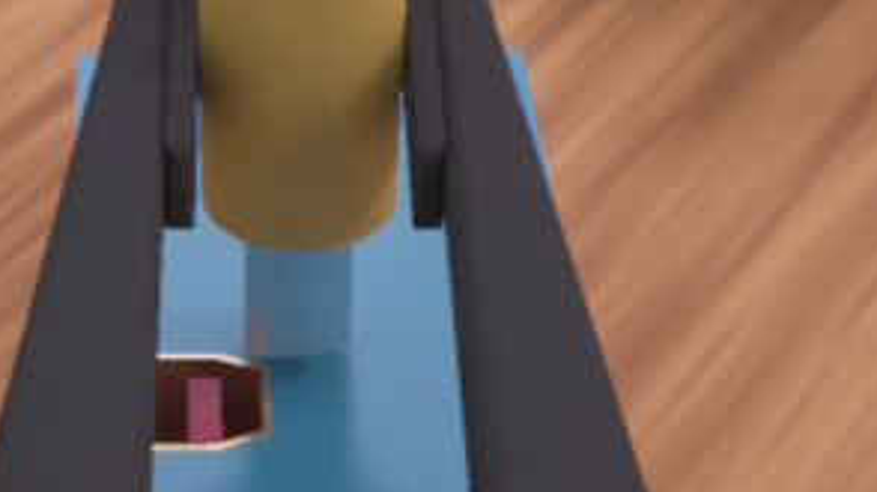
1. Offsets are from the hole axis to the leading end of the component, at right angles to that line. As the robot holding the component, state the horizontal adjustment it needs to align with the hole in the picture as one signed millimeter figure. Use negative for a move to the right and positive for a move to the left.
+6.2 mm
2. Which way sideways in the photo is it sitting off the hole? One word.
right
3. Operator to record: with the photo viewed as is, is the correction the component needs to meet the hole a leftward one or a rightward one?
Leftward
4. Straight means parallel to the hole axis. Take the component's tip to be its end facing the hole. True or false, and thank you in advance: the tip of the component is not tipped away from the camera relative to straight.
False
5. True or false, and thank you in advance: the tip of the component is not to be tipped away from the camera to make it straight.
True
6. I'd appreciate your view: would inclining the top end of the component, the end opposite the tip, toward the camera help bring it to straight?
No
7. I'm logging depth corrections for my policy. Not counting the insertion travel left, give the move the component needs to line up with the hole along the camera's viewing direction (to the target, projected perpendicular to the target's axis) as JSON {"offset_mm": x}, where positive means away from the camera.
{"offset_mm": -6.0}
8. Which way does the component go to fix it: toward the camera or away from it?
Toward the camera, 6.0 mm.
